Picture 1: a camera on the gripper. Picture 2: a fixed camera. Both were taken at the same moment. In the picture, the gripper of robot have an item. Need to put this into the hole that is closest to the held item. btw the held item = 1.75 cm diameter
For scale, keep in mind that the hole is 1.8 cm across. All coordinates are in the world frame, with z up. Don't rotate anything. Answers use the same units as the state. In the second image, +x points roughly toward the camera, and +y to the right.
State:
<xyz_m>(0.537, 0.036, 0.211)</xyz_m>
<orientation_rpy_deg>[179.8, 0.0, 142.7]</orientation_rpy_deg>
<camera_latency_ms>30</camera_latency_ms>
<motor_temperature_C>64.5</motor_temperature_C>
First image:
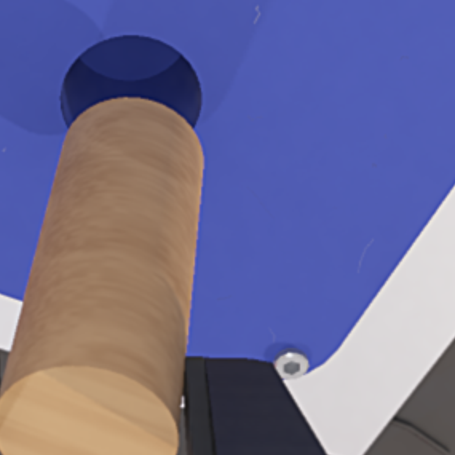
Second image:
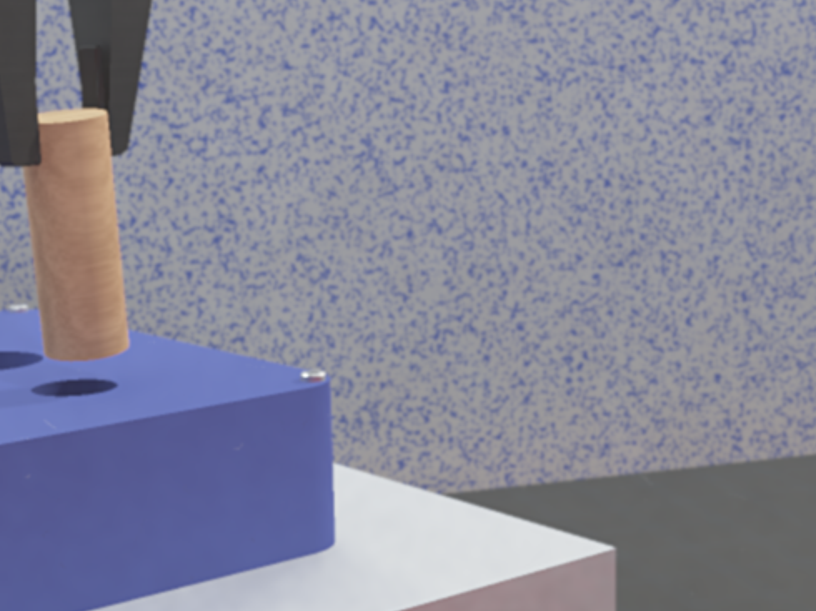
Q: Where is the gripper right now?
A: (0.537, 0.036, 0.211)
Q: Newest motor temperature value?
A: 64.5 C
